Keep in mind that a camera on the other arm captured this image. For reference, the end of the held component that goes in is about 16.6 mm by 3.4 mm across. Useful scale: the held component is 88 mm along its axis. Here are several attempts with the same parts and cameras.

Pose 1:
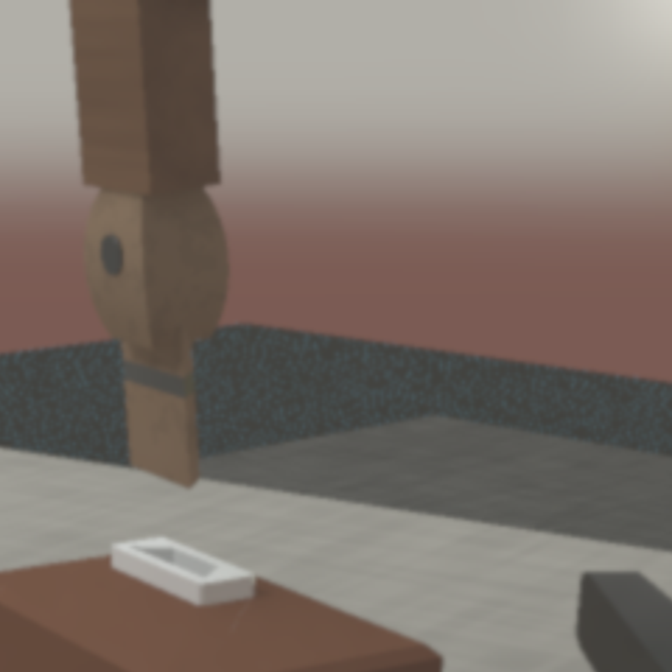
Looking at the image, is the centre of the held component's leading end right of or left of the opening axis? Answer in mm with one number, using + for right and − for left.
-1.7

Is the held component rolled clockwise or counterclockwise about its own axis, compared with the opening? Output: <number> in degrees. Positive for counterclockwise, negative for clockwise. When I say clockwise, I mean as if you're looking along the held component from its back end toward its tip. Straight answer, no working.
0

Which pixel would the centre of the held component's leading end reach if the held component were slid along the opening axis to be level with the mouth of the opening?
(169, 549)

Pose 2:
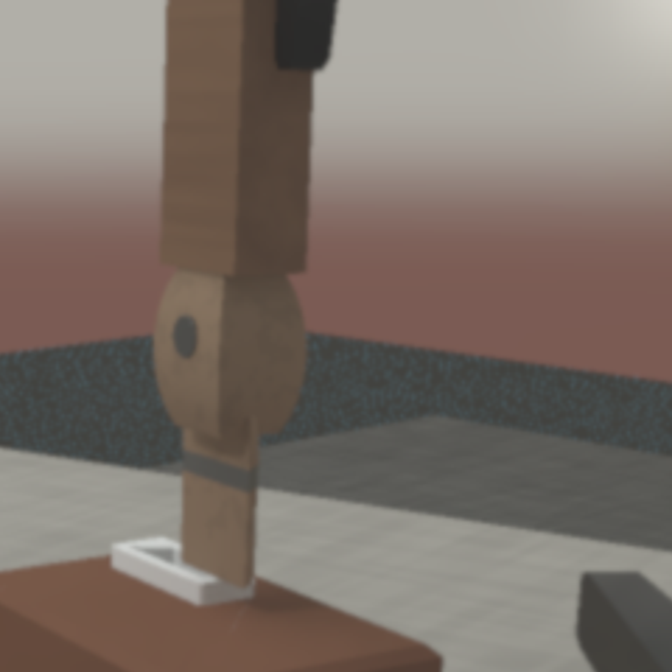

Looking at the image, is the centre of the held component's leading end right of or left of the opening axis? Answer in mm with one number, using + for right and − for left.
5.9

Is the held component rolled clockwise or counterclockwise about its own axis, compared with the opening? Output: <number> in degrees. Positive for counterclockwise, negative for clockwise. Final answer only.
-1

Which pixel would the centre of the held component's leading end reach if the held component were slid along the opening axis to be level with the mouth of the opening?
(221, 577)

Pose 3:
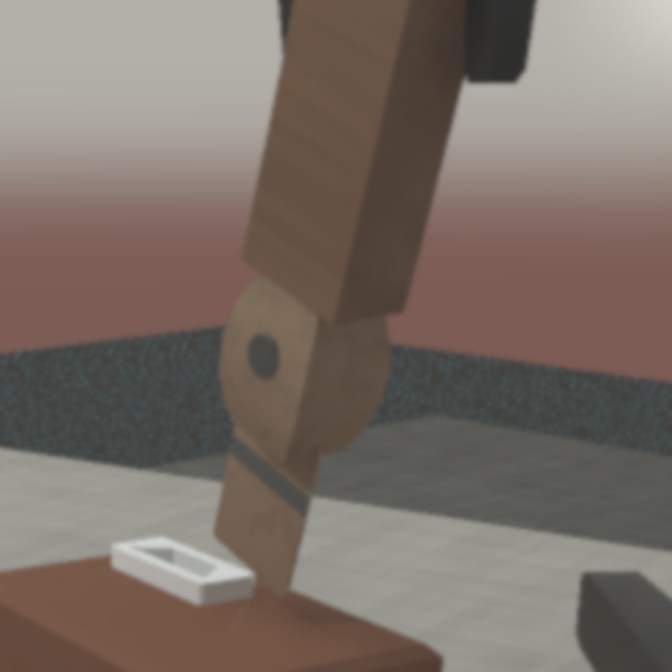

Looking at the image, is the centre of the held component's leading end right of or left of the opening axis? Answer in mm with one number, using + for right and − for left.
10.7

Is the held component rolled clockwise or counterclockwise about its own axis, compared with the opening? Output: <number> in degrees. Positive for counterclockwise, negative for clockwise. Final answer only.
4

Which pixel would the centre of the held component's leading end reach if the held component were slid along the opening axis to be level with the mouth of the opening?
(256, 586)

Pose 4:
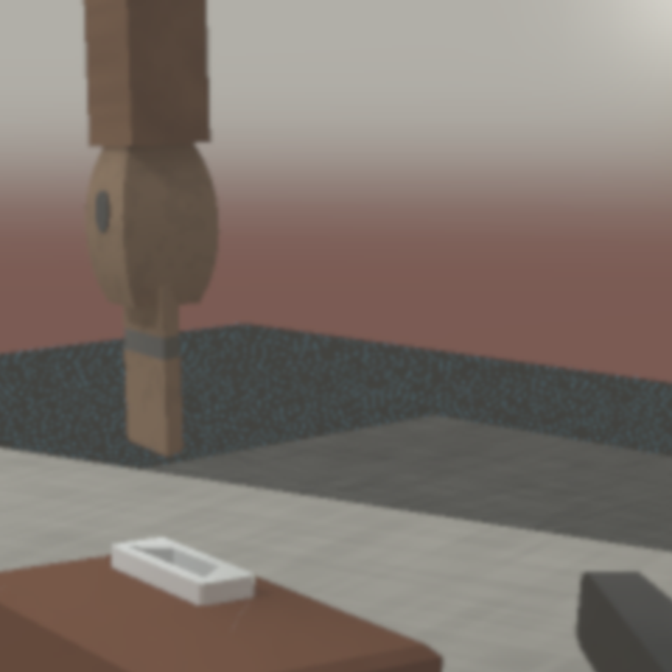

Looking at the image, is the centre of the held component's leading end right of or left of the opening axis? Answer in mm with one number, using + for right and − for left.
-3.4

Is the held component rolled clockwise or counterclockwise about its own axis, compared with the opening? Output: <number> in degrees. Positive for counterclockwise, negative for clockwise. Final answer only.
-12

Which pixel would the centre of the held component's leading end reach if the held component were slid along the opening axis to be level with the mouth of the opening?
(157, 558)

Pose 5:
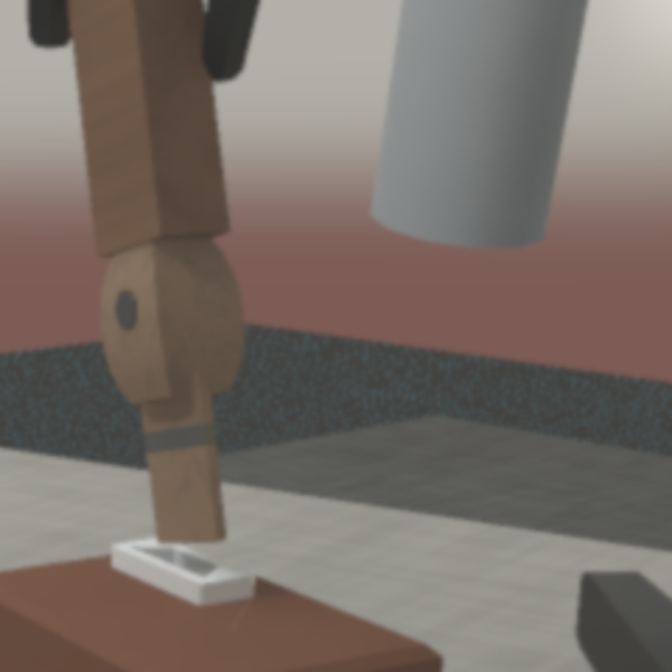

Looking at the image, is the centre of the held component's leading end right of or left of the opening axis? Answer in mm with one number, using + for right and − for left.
2.3

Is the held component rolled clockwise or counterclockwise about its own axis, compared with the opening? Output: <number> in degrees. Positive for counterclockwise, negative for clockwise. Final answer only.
-1

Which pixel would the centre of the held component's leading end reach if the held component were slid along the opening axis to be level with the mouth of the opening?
(196, 565)
